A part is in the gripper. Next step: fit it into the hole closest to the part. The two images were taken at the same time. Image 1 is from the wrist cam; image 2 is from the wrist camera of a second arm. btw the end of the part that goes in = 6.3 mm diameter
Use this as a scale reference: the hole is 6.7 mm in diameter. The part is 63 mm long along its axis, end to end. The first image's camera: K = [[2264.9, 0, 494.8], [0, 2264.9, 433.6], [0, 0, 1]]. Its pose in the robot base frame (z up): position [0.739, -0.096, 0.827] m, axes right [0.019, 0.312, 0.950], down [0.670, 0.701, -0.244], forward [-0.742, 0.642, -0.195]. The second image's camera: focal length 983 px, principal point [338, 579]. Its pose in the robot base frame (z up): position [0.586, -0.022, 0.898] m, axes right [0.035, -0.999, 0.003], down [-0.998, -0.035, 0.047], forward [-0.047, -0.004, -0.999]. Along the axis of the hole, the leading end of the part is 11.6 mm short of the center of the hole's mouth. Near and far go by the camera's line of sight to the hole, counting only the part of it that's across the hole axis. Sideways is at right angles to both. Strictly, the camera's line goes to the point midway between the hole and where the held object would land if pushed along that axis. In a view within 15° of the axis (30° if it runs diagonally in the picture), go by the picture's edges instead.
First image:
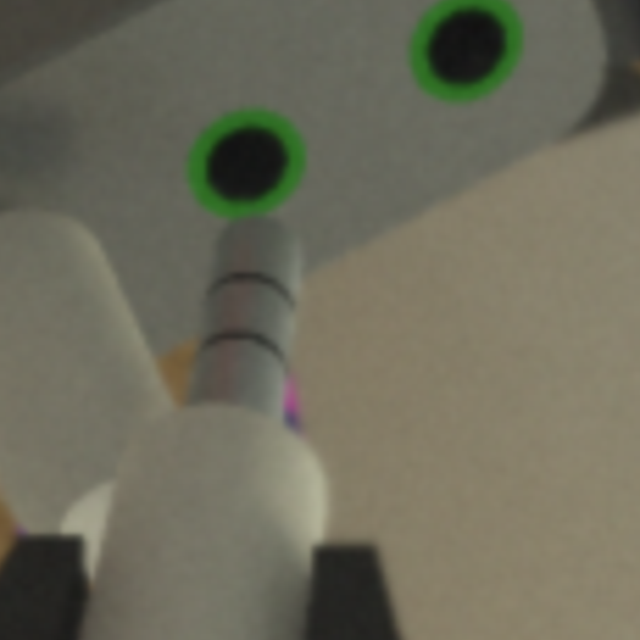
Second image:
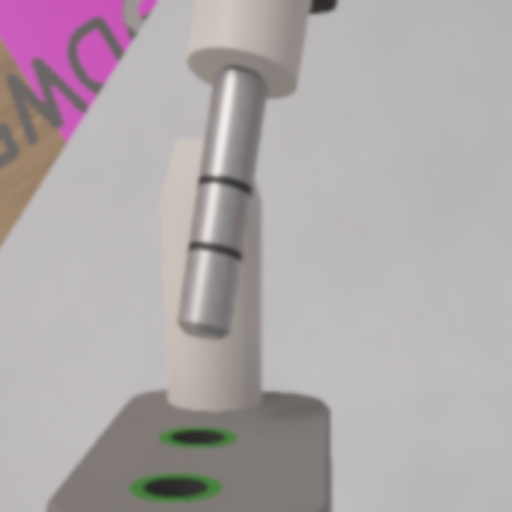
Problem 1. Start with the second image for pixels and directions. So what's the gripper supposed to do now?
Tilt the part's tail end 10° left and 18° to the near side, pivoting on its tip. Move the part 0.8 mm left and 2.2 mm to the near side. Then slide it straight in.
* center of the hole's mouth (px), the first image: [246, 164]
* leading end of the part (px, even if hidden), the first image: [259, 246]
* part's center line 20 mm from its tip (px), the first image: [235, 400]
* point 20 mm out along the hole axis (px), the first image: [325, 293]
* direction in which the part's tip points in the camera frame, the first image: [-0.01, -0.57, 0.82]
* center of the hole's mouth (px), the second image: [198, 437]
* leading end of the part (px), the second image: [202, 335]
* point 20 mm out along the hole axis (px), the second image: [194, 263]
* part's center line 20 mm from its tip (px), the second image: [229, 162]
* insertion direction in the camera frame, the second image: [-0.03, 0.92, 0.40]
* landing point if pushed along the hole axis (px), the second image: [204, 432]
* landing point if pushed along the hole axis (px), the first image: [217, 174]
